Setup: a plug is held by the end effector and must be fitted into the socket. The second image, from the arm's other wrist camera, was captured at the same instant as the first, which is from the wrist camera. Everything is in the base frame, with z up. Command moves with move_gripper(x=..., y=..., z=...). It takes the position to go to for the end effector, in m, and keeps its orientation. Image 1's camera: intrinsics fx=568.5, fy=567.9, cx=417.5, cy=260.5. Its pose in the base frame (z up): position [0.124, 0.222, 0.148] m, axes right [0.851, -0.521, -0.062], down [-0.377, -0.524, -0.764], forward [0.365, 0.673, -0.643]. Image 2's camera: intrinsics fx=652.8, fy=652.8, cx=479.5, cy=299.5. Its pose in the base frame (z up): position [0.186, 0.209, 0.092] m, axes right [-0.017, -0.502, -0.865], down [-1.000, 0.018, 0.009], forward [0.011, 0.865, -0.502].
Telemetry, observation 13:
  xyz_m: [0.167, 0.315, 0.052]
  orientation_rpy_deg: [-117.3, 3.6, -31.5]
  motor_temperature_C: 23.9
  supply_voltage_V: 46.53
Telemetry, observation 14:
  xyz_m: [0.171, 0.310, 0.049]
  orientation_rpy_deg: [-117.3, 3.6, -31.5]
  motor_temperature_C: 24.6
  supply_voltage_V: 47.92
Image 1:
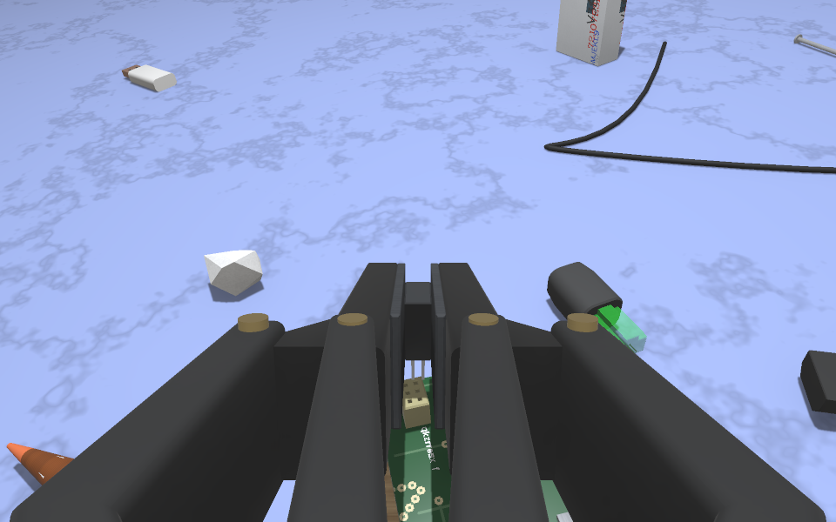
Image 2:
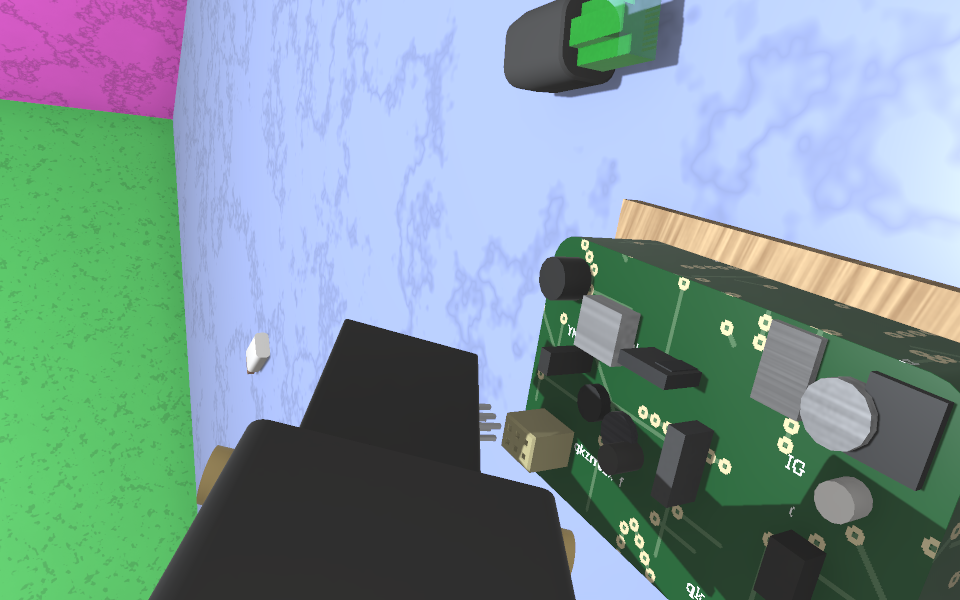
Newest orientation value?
[-117.3, 3.6, -31.5]

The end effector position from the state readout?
[0.171, 0.310, 0.049]

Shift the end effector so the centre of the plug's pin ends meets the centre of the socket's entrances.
move_gripper(x=0.168, y=0.307, z=0.046)

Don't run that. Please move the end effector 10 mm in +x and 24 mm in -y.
move_gripper(x=0.181, y=0.286, z=0.049)
